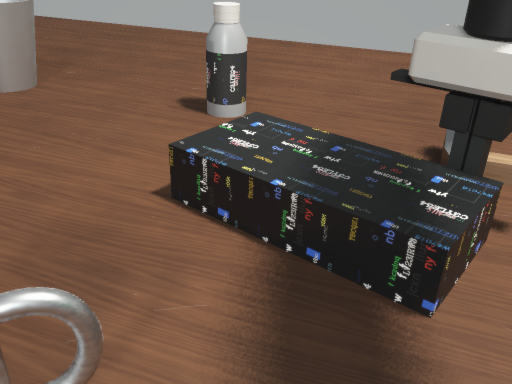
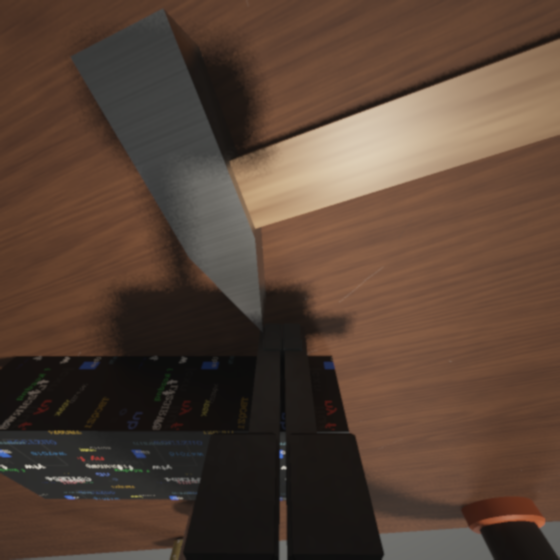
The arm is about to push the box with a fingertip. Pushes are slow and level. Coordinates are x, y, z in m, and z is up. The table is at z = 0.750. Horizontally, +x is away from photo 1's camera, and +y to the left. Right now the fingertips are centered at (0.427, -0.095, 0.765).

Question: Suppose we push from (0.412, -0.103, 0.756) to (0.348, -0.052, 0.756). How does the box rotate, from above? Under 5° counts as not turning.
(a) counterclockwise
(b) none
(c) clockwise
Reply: c
